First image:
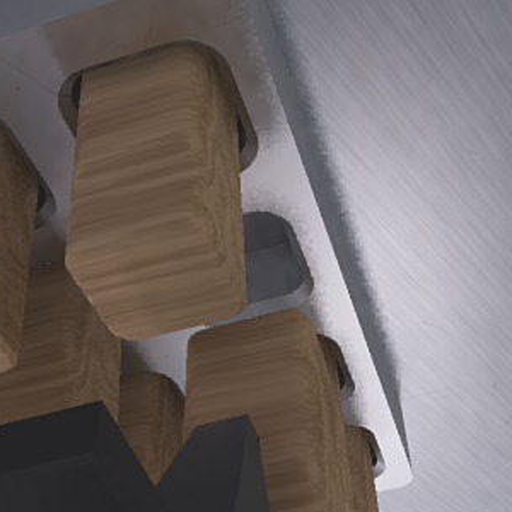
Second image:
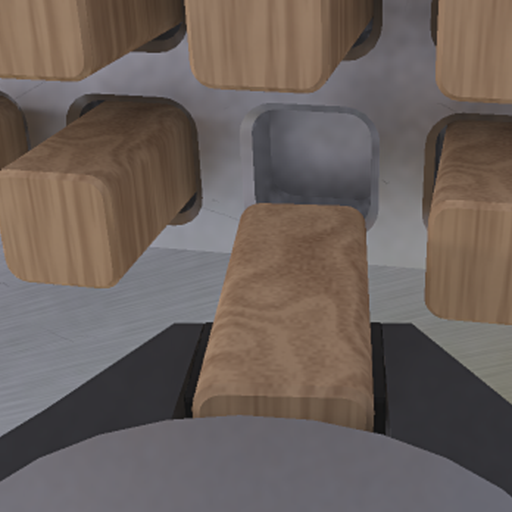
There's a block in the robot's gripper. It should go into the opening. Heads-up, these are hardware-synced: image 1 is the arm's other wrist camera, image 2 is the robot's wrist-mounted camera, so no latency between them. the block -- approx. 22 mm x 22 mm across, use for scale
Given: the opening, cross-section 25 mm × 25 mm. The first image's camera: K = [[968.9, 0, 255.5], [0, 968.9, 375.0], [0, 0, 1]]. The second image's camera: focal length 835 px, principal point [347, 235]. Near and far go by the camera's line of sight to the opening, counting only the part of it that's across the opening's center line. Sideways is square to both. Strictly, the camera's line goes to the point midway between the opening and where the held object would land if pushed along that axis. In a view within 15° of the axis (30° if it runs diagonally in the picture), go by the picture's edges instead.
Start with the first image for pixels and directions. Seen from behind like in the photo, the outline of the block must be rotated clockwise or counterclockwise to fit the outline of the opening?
counterclockwise
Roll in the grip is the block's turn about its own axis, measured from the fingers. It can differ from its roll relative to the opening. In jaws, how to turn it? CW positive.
-2°
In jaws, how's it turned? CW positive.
+2°
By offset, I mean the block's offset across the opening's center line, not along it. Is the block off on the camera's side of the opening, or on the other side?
the camera's side
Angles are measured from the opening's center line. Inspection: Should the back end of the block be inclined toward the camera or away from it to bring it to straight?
The back end should be inclined 10° away from the camera.
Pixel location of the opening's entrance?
[232, 272]
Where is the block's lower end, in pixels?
[260, 362]
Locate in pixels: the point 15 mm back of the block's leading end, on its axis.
[263, 424]
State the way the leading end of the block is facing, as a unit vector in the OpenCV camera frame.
[-0.03, -0.69, 0.72]
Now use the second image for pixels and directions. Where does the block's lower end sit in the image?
[302, 257]
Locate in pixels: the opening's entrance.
[309, 172]
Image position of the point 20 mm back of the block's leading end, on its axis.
[296, 318]
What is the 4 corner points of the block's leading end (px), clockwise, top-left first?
[245, 205], [360, 208], [356, 306], [247, 303]
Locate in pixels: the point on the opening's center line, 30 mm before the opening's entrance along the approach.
[273, 234]
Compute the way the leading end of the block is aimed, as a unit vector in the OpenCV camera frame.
[0.00, -0.46, 0.89]
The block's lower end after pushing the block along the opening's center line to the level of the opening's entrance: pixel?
[330, 199]
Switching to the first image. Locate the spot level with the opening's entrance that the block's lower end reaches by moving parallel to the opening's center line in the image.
[253, 250]
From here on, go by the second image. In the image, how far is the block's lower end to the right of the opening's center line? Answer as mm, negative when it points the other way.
6
